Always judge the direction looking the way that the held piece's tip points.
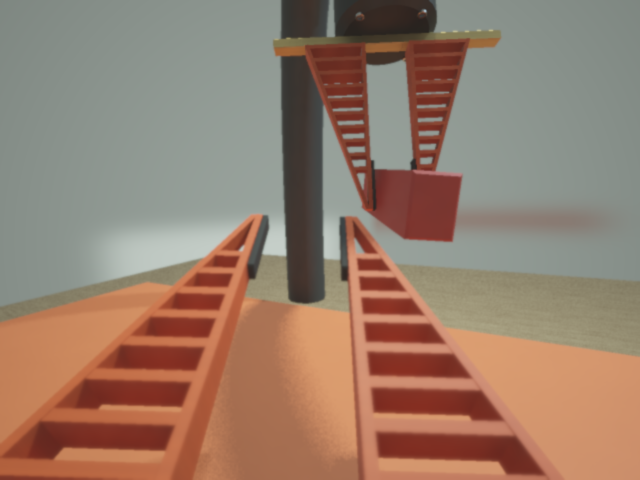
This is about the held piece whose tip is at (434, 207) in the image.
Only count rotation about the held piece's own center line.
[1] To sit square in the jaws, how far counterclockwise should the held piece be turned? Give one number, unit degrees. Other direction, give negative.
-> -5.8

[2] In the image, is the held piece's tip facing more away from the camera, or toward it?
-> toward
